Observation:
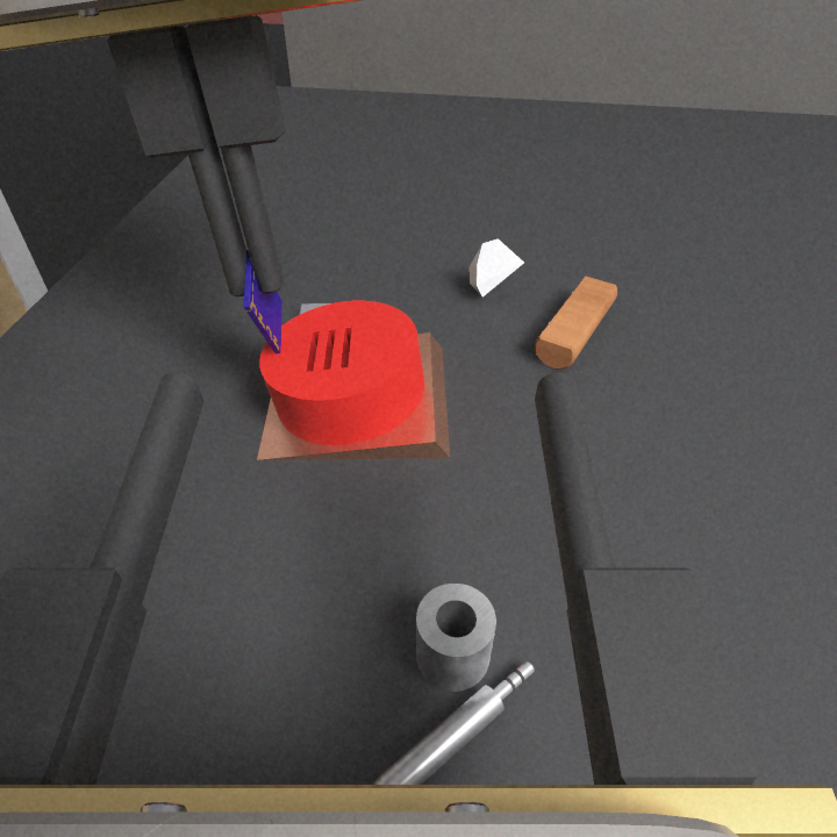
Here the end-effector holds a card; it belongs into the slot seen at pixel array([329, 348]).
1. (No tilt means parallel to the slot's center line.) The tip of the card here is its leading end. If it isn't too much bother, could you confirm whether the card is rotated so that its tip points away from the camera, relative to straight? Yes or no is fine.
Yes

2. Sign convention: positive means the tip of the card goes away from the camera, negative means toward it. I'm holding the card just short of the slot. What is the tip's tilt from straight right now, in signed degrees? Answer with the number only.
20.7

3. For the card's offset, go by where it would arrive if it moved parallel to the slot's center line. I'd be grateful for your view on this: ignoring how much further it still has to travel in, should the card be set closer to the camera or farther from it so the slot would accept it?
closer

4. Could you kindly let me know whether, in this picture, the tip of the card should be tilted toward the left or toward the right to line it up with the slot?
The tip should be tilted toward the left.

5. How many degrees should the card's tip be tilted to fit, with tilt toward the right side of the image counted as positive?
-7.3°

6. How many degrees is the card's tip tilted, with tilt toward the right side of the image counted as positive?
7.3°

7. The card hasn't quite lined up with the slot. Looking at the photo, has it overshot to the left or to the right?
It has overshot to the left.

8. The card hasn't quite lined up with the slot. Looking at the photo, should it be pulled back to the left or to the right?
It should be pulled back to the right.
